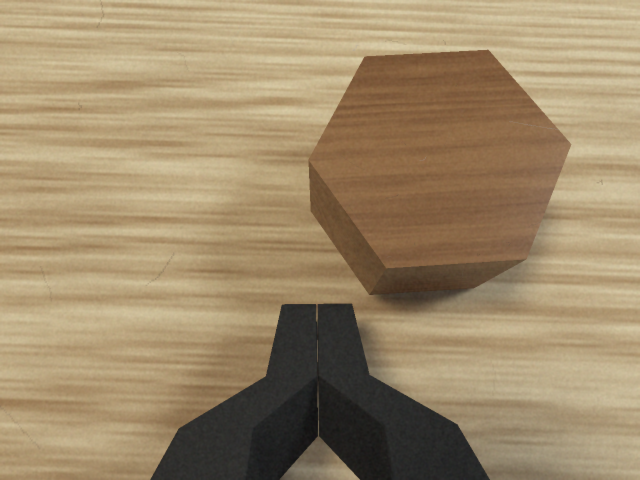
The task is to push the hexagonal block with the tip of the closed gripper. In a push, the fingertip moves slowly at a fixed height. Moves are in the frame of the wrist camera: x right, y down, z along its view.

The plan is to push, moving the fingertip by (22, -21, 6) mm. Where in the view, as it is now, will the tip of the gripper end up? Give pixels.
(397, 251)

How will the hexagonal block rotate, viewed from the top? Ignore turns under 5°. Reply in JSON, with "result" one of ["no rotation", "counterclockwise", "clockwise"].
{"result": "counterclockwise"}
